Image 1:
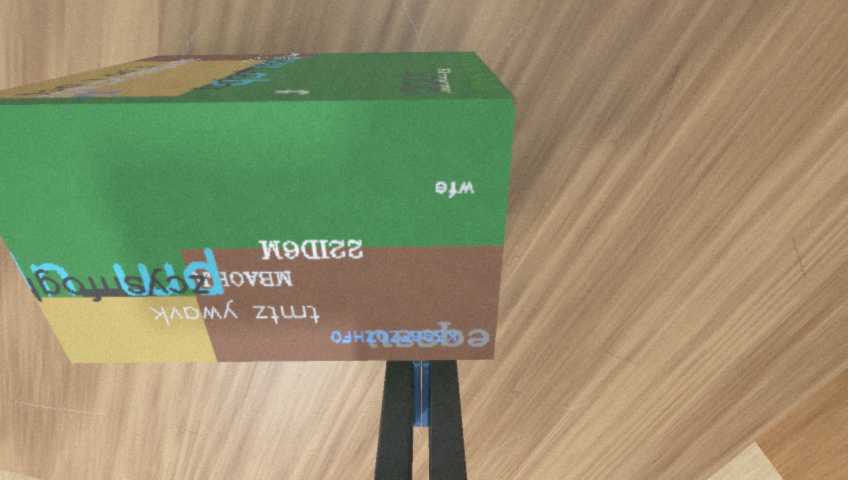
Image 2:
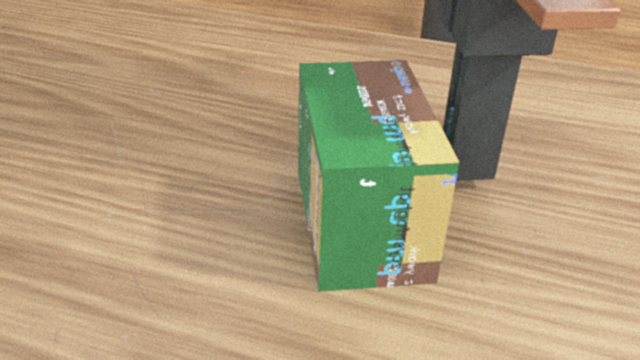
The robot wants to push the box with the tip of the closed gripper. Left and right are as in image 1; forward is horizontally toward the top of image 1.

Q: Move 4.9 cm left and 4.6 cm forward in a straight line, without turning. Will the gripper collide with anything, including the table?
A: Yes.
